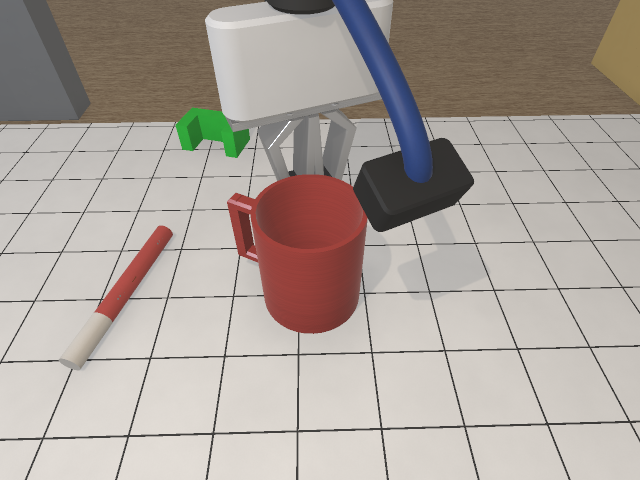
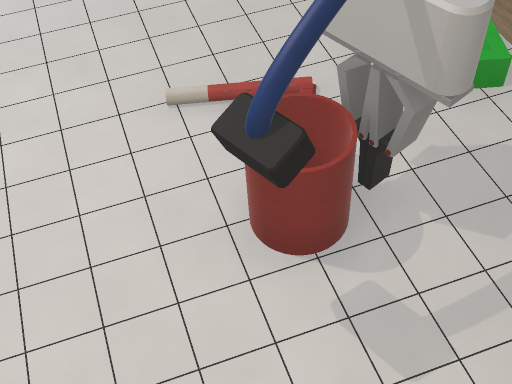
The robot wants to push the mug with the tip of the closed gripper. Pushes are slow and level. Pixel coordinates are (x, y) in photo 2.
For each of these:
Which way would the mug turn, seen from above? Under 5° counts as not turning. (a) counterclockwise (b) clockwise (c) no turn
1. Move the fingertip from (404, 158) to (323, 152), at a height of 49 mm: a
